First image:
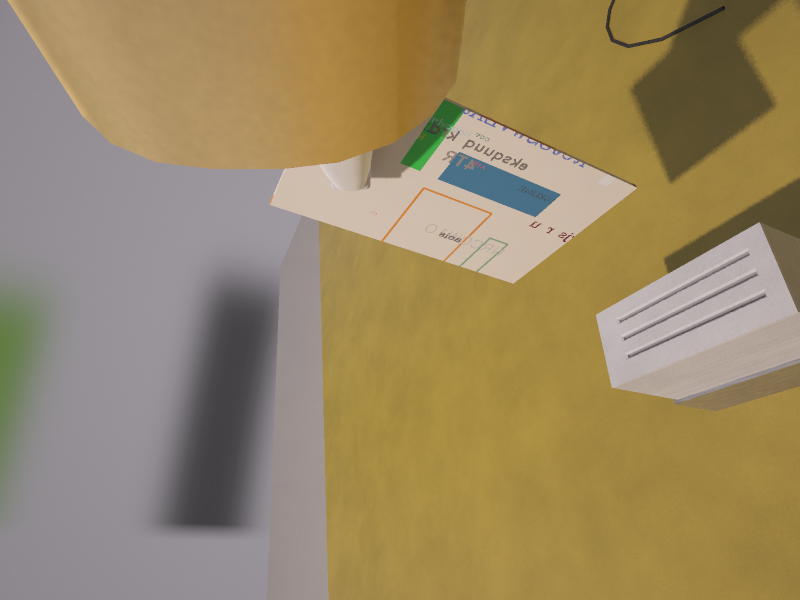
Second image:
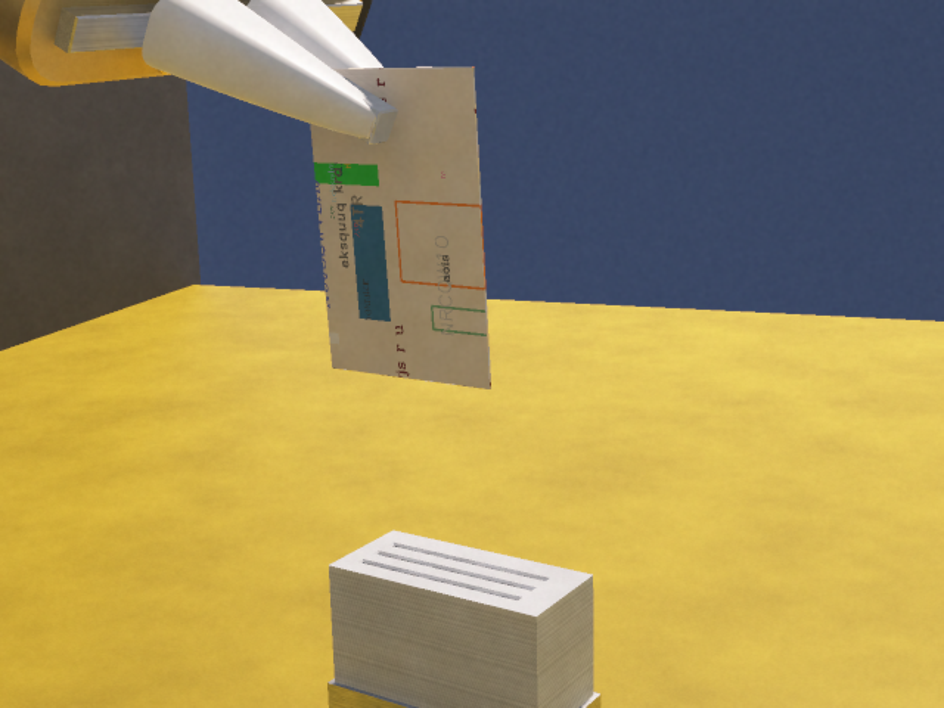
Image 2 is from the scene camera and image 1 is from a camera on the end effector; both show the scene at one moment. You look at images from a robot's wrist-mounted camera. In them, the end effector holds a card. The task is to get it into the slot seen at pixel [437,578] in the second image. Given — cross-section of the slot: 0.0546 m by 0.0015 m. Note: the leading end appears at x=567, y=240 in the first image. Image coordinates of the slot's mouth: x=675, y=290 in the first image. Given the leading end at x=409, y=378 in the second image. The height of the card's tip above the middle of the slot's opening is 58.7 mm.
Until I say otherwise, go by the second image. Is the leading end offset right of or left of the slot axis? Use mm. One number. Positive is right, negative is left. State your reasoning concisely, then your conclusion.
Leading end at x=409, y=378, slot at x=437, y=578
Gap along the axis ≈ 58.7 mm
Pushed straight in, it lands at x=415, y=572
Its miss has a component of 20.9 px left
Scale that way ≈ 3.45 px/mm
Offset = 20.9 / 3.45 = 6.1 mm
Final answer: -6.1

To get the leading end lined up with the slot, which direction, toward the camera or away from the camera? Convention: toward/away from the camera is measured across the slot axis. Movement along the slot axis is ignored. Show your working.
The second image: leading end at x=409, y=378, slot at x=437, y=578
The first image: leading end at x=567, y=240, slot at x=675, y=290
Let g be the gap along the axis, d the offset away from the second image's camera, and s the offset to the right in the second image
s ≈ -6.1 mm
In the second image it looks 56.0 mm out along the axis: 0.92 g + 0.39 d = 56.0
In the first image it looks 33.0 mm out along the axis: 0.64 g - 0.75 d + 0.16 s = 33.0
Solving: g = 58.8 mm, d = 4.9 mm
Final answer: toward

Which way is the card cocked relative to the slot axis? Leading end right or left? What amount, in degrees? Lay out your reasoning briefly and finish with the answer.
Leading end at x=409, y=378
50 mm back along its center line: x=396, y=202
If it were straight, that would be at x=402, y=201
The difference has a component of 6.4 px left
At about 3.68 px/mm, that's 6.4 / 3.68 = 1.7 mm
Its back end leans asin(1.7 / 50) = 2° that way, so its leading end points right
Final answer: right, 2°

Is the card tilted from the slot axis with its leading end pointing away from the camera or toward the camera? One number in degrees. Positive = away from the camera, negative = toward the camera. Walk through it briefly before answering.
If it were straight, the card would be seen about 75° from end-on
It's seen about 73° from end-on
Its back end leans 75 - 73 = 2° toward the camera, so its leading end points away from the camera
Final answer: 2

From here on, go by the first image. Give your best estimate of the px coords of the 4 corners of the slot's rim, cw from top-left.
x=619, y=318, x=744, y=251, x=745, y=255, x=620, y=321

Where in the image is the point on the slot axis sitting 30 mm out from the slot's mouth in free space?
x=615, y=272

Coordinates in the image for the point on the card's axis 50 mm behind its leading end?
x=425, y=187

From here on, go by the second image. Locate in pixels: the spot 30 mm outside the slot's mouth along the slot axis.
x=433, y=480

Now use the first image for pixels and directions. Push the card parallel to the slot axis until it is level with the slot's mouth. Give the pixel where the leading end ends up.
x=695, y=282
